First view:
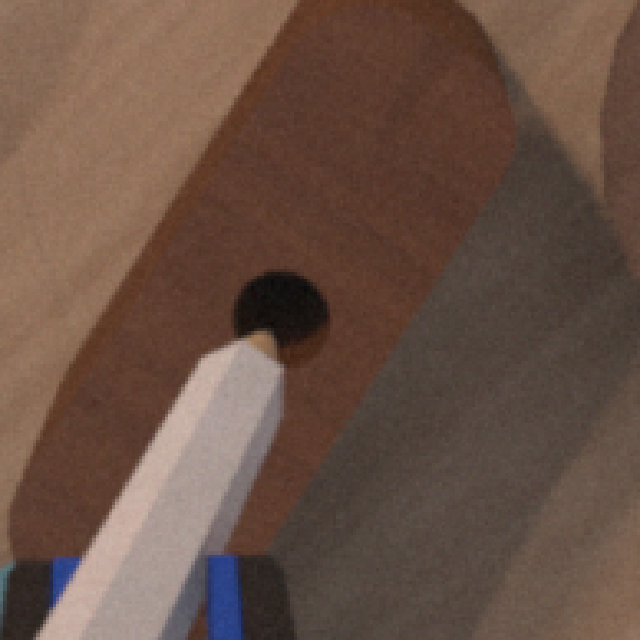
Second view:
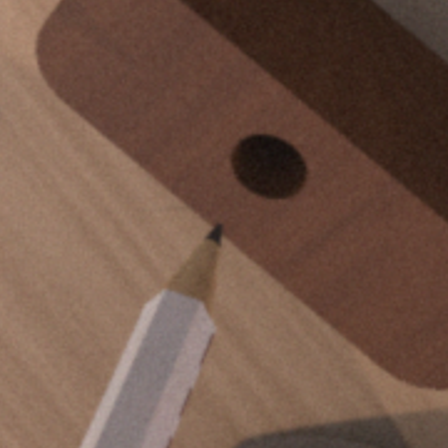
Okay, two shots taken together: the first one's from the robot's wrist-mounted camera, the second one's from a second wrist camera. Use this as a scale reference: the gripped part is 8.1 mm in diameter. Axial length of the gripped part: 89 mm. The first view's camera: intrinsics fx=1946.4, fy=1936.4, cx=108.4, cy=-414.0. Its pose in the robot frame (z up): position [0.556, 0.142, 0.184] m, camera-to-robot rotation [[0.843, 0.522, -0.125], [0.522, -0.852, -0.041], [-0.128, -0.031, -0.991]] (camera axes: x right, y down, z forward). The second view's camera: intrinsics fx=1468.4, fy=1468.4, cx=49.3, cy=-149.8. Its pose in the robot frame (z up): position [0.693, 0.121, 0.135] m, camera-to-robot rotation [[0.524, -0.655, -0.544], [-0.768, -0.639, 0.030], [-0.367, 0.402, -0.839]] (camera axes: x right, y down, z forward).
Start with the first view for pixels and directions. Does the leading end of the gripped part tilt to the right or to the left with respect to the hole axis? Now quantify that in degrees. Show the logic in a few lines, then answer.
Leading end at [268, 333]
50 mm back along its center line: [147, 571]
If it were straight, that would be at [234, 594]
The difference has a component of 89.2 px to the left
At about 14.97 px/mm, that's 89.2 / 14.97 = 6.0 mm
Its rear end leans asin(6.0 / 50) = 7° that way, so its leading end points to the right
Answer: 7° right

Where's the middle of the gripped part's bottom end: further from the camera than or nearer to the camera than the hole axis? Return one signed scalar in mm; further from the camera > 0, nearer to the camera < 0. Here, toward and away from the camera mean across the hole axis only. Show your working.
The first view: leading end at [268, 333], hole at [281, 319]
The second view: leading end at [219, 225], hole at [268, 167]
Let g be the gap along the axis, d the offset away from the first view's camera, and s the offset to the right in the first view
s ≈ -1.0 mm
In the first view it looks 1.4 mm out along the axis: 0.33 g + 0.95 d + 0.01 s = 1.4
In the second view it looks 8.5 mm out along the axis: 0.63 g - 0.06 d - 0.78 s = 8.5
Solving: g = 12.0 mm, d = -2.7 mm
Answer: -2.7
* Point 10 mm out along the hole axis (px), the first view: [277, 356]
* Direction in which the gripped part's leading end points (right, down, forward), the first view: [0.24, 0.05, 0.97]
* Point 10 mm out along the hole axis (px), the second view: [247, 217]
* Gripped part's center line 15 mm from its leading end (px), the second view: [178, 322]
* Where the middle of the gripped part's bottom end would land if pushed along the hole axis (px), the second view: [246, 165]
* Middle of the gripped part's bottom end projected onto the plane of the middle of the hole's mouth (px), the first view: [274, 290]

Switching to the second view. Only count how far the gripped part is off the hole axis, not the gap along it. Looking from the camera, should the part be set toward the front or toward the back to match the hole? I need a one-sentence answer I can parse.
It should be set toward the front.

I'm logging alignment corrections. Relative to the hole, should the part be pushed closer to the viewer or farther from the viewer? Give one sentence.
It should be pushed closer to the viewer.
